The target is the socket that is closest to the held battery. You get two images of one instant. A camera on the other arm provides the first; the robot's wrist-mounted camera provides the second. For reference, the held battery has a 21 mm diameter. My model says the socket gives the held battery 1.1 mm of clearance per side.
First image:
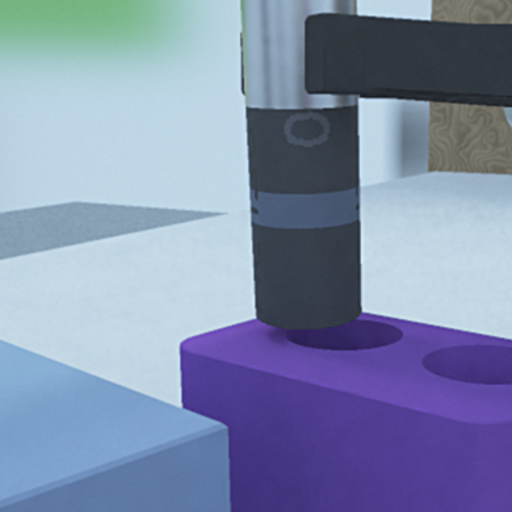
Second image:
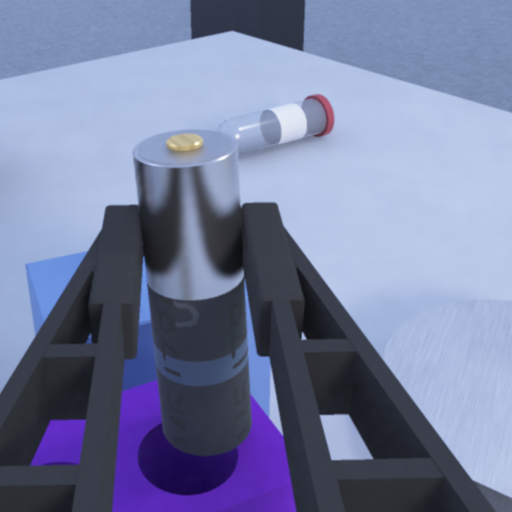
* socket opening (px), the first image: (344, 333)
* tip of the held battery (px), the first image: (308, 313)
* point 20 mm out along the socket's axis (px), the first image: (344, 232)
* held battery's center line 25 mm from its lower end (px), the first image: (304, 188)
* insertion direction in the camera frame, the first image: [0.00, 0.98, 0.20]
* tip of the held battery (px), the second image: (207, 423)
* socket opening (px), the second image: (187, 453)
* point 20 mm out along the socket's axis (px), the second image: (185, 385)
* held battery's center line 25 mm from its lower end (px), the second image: (199, 334)
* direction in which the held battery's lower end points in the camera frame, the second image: [0.08, 0.93, 0.37]
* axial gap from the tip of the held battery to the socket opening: 4 mm
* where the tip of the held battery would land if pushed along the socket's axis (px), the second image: (207, 435)
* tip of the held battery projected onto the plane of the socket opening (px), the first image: (309, 331)
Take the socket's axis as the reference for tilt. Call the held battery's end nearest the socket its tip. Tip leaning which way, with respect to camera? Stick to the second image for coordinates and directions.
Toward the camera.
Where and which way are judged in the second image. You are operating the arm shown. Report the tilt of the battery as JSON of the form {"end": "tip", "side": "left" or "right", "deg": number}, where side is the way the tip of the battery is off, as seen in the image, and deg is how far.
{"end": "tip", "side": "right", "deg": 3}
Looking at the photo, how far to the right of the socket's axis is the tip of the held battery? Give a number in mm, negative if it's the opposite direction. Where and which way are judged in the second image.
5
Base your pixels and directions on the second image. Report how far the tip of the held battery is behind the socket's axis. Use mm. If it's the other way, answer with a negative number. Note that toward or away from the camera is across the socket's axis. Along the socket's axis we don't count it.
5
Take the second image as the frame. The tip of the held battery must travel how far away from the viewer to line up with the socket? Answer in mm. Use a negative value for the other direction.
-5
